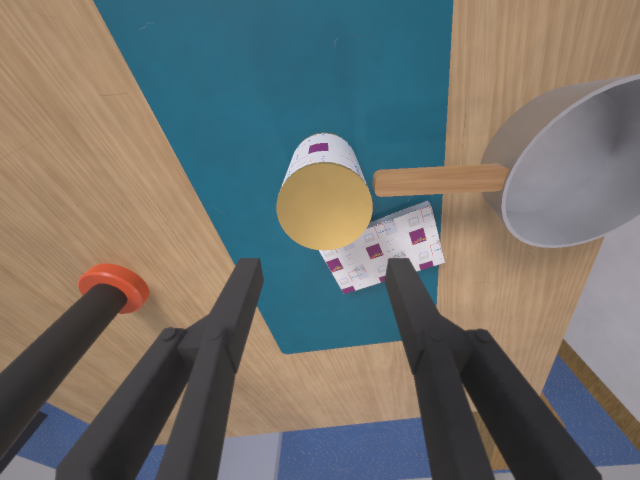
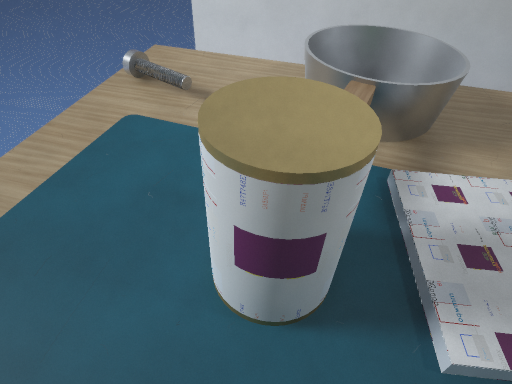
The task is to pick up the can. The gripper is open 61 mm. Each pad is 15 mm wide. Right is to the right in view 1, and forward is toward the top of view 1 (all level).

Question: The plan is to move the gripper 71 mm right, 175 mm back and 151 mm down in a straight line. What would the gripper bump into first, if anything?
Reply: Nothing
